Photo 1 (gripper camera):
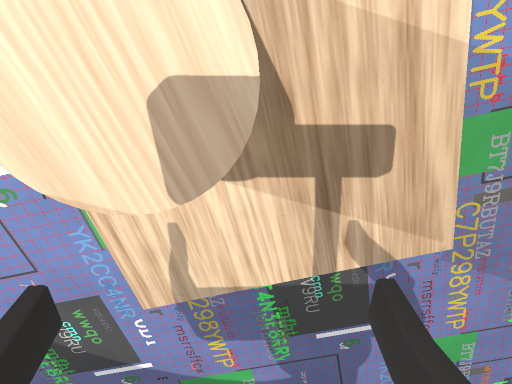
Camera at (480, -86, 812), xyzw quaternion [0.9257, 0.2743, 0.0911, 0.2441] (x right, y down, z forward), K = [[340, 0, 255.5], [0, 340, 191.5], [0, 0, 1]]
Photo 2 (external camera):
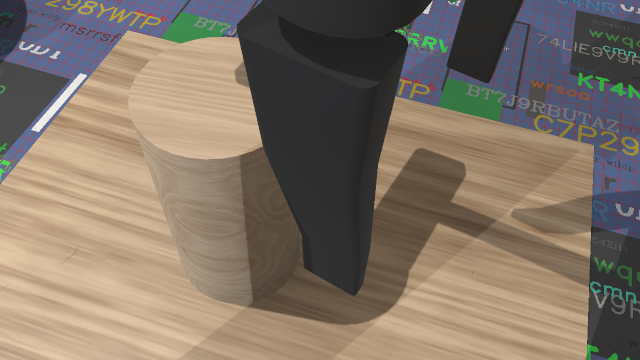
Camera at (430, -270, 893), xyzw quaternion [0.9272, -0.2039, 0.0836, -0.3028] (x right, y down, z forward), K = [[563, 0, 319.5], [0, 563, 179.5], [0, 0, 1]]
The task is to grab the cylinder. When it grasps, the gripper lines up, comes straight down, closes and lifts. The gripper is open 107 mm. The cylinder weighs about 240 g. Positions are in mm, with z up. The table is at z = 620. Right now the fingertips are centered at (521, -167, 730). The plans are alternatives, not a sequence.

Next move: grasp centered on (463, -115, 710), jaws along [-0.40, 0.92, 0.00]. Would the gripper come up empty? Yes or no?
No

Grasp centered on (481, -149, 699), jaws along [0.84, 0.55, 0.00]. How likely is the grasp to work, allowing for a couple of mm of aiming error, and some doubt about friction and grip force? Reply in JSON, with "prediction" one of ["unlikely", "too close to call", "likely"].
{"prediction": "unlikely"}

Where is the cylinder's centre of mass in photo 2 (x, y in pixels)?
(231, 184)

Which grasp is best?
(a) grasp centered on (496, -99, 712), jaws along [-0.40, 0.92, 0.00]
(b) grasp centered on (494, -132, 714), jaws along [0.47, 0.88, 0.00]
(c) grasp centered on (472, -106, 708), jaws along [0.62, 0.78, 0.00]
(c)

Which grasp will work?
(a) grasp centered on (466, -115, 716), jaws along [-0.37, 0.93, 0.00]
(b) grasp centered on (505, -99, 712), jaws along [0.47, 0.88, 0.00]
(a)

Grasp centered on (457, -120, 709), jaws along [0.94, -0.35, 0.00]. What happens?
It's held firmly, and lifts cleanly.

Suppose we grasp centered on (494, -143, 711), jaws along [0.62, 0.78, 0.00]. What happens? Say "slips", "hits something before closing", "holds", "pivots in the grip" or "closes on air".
slips

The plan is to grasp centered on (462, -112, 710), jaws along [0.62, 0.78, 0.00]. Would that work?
Yes

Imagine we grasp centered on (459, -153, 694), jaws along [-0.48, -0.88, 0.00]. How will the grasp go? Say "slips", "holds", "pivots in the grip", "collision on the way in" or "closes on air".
collision on the way in

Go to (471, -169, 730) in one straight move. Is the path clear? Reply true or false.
true

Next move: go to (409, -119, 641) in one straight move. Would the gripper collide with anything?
Yes.
